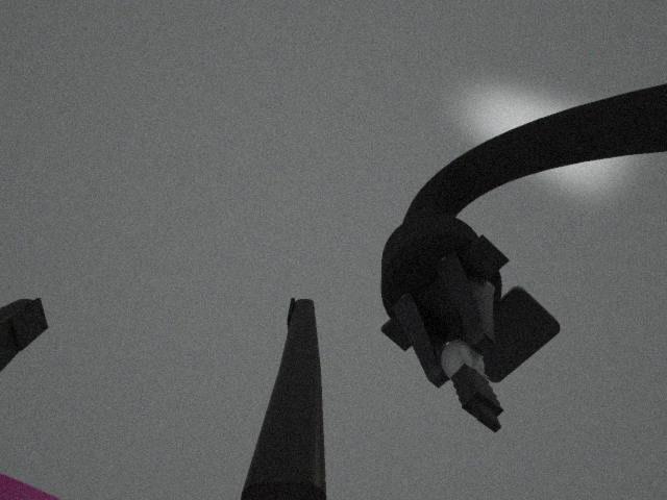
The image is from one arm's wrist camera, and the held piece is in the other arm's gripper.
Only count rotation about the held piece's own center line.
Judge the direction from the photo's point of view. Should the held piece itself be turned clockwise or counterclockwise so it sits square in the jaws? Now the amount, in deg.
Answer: Clockwise, 5°
